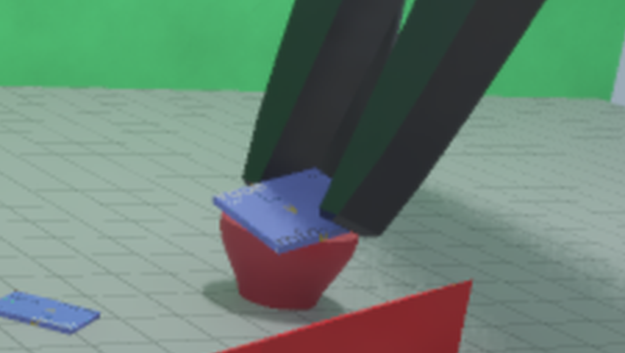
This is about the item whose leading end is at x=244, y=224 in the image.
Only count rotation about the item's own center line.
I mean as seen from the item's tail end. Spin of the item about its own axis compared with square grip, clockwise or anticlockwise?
Anticlockwise
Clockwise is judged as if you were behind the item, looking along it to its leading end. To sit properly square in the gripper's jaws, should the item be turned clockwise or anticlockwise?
Clockwise
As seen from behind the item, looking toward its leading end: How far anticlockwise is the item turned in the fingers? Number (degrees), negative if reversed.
+16
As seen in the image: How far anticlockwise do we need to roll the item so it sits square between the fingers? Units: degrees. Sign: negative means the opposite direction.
+16
